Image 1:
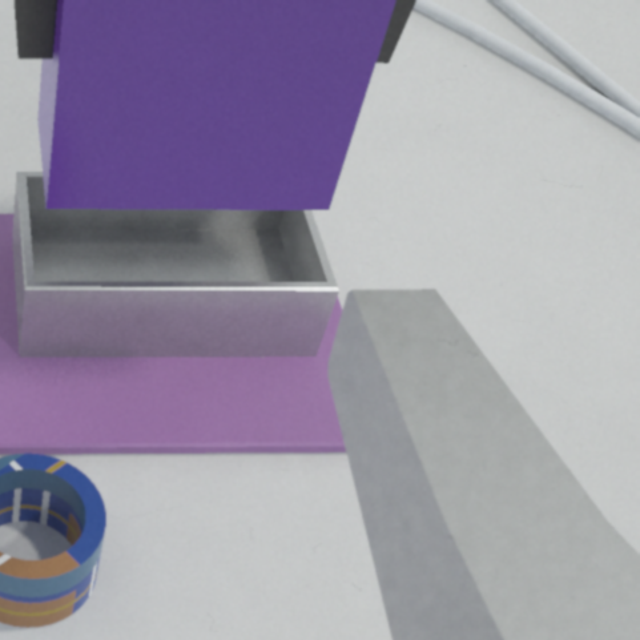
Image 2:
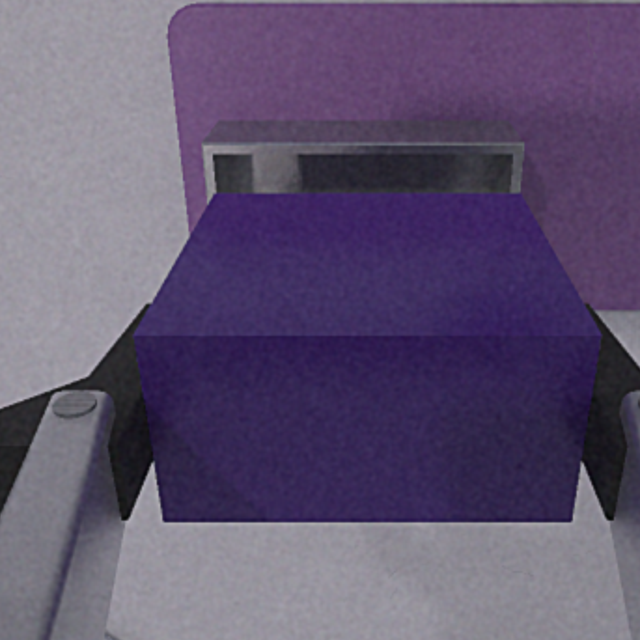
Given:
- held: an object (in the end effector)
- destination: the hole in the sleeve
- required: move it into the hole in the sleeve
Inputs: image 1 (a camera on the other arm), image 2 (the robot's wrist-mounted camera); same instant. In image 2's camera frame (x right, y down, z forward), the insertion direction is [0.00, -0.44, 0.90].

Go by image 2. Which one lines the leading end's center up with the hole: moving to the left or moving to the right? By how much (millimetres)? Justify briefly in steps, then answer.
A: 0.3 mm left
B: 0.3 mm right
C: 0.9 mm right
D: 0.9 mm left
Leading end at (367, 265), hole at (363, 232)
Gap along the axis ≈ 15.8 mm
Pushed straight in, it lands at (367, 234)
Its miss has a component of 4.3 px to the right
Scale that way ≈ 4.98 px/mm
Offset = 4.3 / 4.98 = 0.9 mm
Final answer: D
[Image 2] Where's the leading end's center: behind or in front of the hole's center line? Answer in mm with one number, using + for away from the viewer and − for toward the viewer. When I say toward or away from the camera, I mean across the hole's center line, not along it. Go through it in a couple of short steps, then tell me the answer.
Image 2: leading end at (367, 265), hole at (363, 232)
Image 1: leading end at (177, 164), hole at (170, 227)
Let g be the gap along the axis, d the offset away from image 2's camera, and s the offset to the right in image 2
s ≈ 0.9 mm
In image 2 it looks 6.0 mm out along the axis: 0.36 g + 0.93 d - 0.01 s = 6.0
In image 1 it looks 12.2 mm out along the axis: 0.77 g + 0.62 d - 0.16 s = 12.2
Solving: g = 15.7 mm, d = 0.4 mm
Final answer: 0.4
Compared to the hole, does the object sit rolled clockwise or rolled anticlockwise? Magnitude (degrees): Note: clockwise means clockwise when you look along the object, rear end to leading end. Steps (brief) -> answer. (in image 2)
Across its leading end, its midline runs from (221, 265) to (513, 265)
Matched to the hole, that would run from (221, 265) to (513, 265)
So it's rolled about 0°
Final answer: 0 deg
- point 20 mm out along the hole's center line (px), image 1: (185, 147)
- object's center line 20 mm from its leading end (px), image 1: (194, 75)
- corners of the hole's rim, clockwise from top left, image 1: (26, 176), (293, 178), (327, 281), (34, 281)
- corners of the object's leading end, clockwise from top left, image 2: (214, 192), (520, 192), (507, 332), (228, 332)
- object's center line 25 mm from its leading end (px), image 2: (367, 332)
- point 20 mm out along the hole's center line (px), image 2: (362, 273)
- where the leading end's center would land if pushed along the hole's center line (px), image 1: (166, 225)
